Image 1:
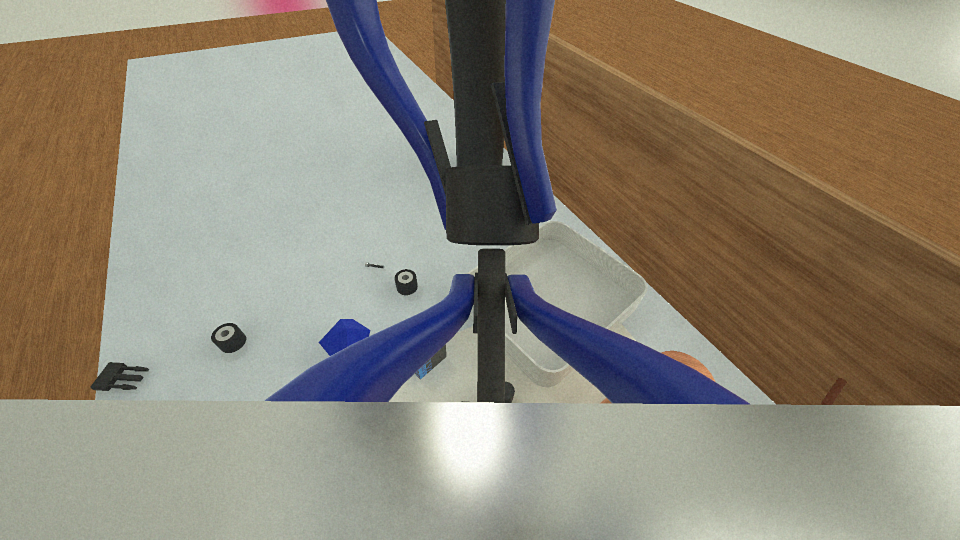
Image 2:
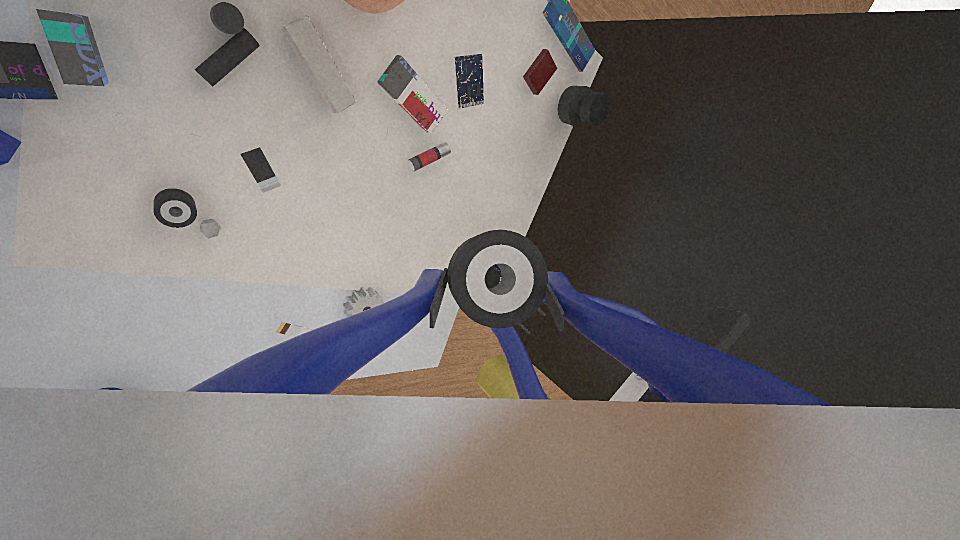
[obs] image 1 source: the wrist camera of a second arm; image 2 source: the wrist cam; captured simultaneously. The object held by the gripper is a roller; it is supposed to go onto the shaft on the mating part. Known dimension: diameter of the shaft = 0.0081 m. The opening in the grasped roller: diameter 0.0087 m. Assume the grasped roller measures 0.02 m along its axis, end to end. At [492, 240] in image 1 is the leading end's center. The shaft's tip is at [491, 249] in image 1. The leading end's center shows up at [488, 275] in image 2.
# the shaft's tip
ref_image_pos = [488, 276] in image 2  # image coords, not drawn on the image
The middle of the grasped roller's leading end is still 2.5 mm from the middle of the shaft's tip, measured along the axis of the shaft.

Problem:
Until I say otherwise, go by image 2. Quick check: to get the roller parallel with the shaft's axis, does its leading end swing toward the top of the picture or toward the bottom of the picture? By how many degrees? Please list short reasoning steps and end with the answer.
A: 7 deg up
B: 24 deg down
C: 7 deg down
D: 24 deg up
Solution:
Leading end at [488, 275]
20 mm back along its center line: [500, 279]
If it were straight, that would be at [490, 269]
The difference has a component of 9.1 px toward the bottom of the picture
At about 3.63 px/mm, that's 9.1 / 3.63 = 2.5 mm
Its rear end leans asin(2.5 / 20) = 7° that way, so its leading end points toward the top of the picture
Final answer: C

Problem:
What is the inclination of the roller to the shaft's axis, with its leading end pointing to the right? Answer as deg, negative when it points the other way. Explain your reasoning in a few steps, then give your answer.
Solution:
Leading end at [488, 275]
20 mm back along its center line: [500, 279]
If it were straight, that would be at [490, 269]
The difference has a component of 10.0 px to the right
At about 3.64 px/mm, that's 10.0 / 3.64 = 2.7 mm
Its rear end leans asin(2.7 / 20) = 8° that way, so its leading end points to the left
Final answer: -8

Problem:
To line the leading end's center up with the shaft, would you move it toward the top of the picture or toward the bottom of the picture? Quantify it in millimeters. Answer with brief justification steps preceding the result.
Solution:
Leading end at [488, 275], shaft at [488, 276]
Gap along the axis ≈ 2.5 mm
Pushed straight on, it lands at [488, 275]
Its miss has a component of 0.9 px toward the top of the picture
Scale that way ≈ 2.98 px/mm
Offset = 0.9 / 2.98 = 0.3 mm
Final answer: 0.3 mm down

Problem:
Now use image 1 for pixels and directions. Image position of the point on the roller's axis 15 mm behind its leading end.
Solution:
[492, 188]

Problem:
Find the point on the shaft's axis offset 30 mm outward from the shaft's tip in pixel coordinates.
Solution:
[492, 147]

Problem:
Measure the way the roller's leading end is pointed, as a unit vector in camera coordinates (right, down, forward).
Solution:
[0.00, 0.98, 0.18]

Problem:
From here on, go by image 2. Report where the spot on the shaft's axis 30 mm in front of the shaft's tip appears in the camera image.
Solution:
[491, 268]

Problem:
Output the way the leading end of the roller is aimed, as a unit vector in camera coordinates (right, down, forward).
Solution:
[-0.14, -0.04, 0.99]

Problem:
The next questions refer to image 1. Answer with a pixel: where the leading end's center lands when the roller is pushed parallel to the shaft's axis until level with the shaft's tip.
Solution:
[492, 249]

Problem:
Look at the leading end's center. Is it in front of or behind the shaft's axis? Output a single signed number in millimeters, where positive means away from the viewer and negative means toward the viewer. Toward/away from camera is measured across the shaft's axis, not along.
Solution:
0.3
